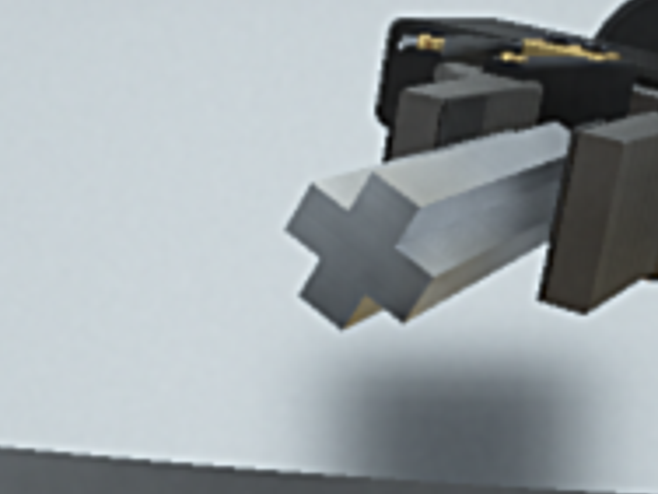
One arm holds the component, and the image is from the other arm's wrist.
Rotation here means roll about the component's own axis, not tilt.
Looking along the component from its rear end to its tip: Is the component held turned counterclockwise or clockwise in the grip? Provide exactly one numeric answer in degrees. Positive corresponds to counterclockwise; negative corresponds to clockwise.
22

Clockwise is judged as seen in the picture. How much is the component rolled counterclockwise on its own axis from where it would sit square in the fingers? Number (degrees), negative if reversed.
-22

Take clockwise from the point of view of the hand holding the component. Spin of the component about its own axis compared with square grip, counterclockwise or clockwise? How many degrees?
Counterclockwise, 22°

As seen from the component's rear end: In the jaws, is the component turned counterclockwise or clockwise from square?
Counterclockwise
